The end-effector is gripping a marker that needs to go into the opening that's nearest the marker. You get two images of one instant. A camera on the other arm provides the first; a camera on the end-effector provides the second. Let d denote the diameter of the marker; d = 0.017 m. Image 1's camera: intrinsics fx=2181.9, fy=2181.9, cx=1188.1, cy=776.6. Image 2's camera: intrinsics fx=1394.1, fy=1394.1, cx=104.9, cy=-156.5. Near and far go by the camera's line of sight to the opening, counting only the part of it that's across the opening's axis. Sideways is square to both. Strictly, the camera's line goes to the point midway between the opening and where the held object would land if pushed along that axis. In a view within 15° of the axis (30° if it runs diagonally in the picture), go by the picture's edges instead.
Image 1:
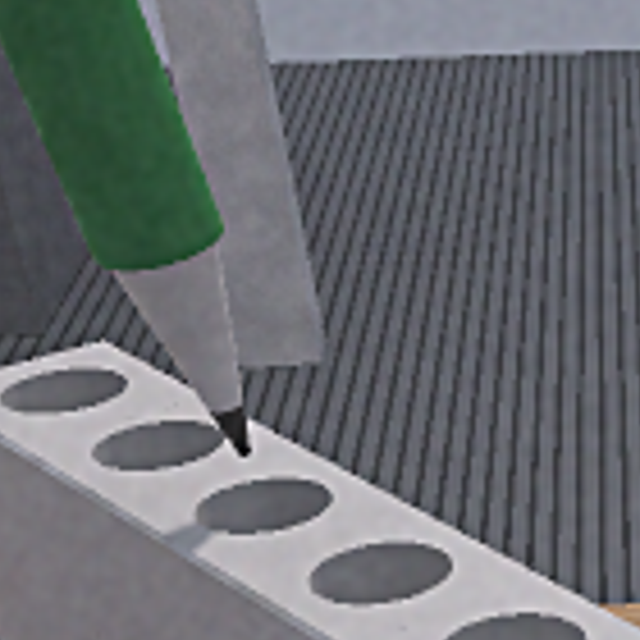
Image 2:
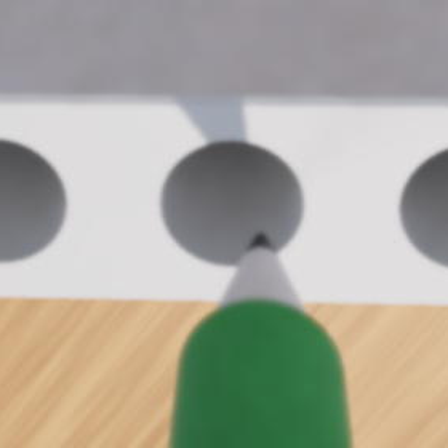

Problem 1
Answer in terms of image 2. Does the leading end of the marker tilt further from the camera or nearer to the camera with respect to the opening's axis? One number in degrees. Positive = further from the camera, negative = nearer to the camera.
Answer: 10
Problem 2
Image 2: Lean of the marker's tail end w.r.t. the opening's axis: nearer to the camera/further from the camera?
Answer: Nearer
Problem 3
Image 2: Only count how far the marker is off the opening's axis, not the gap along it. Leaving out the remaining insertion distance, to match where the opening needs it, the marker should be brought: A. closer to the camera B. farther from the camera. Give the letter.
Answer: A
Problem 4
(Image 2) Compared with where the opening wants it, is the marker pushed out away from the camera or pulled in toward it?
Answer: Pushed out
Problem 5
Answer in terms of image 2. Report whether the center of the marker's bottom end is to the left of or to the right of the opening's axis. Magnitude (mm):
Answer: 3.5 mm right
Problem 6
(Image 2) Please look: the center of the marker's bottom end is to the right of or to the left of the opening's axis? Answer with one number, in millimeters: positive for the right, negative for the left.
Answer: 3.5
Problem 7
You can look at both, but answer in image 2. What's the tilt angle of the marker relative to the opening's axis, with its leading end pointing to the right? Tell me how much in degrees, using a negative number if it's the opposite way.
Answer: 2
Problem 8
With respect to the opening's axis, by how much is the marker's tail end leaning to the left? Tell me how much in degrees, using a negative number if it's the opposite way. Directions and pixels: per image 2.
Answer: 2
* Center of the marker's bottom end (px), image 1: (245, 453)
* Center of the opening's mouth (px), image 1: (264, 505)
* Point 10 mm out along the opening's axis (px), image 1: (249, 441)
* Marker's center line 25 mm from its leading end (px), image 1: (181, 298)
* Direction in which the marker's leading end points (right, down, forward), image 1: [0.06, 0.75, 0.66]
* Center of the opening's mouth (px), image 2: (231, 204)
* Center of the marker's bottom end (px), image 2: (261, 239)
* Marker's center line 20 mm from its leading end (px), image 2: (260, 314)
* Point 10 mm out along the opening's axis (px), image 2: (233, 249)
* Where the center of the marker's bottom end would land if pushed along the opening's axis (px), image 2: (258, 208)
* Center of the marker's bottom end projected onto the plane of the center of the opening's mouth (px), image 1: (255, 497)
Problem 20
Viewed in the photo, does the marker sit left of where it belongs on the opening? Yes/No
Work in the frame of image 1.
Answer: Yes
